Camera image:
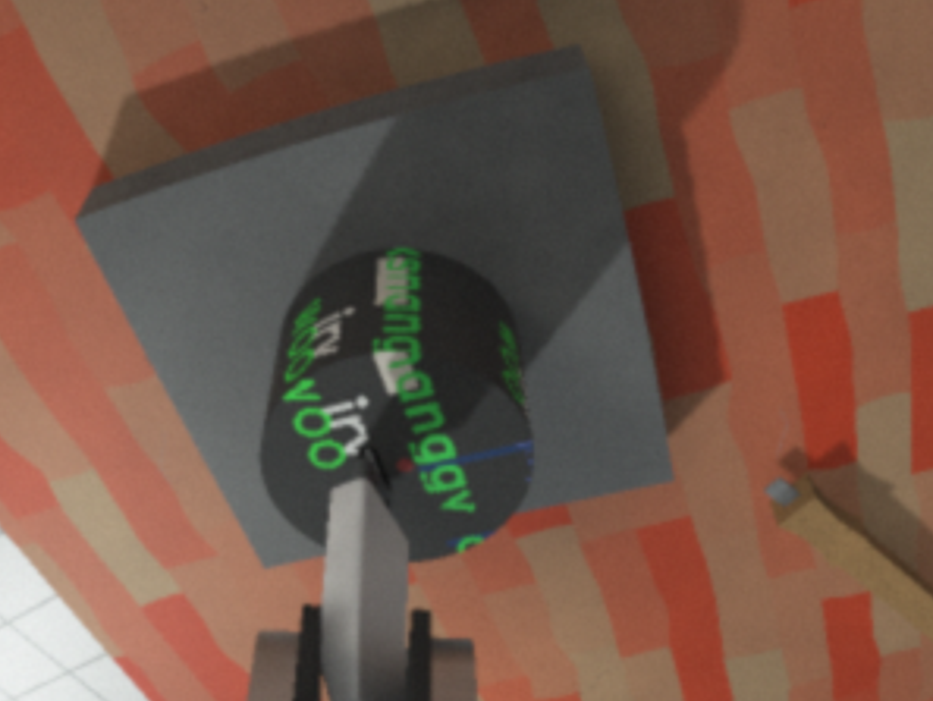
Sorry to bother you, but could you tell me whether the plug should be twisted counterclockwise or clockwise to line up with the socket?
Clockwise
